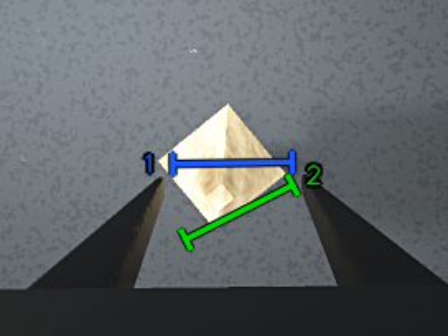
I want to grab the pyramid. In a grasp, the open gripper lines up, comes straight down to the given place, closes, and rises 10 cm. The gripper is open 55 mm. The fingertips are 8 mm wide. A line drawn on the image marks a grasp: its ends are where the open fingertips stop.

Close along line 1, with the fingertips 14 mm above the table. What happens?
It slips out of the fingers as they lift.
